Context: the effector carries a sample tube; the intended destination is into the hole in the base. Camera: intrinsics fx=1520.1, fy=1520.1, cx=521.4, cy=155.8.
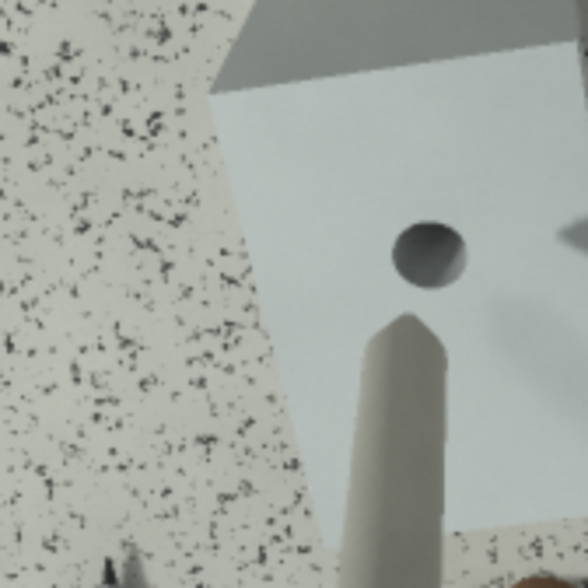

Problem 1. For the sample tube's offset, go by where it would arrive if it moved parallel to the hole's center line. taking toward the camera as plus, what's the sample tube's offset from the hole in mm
+3.8 mm
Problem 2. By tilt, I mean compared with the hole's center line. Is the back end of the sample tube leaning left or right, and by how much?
Right, 2°
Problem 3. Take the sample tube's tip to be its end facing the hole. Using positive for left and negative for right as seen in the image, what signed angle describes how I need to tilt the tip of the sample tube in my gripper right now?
-2°
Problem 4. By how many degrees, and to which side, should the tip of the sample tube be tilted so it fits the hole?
2° to the right
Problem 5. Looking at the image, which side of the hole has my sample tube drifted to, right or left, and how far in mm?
Left, 2.0 mm
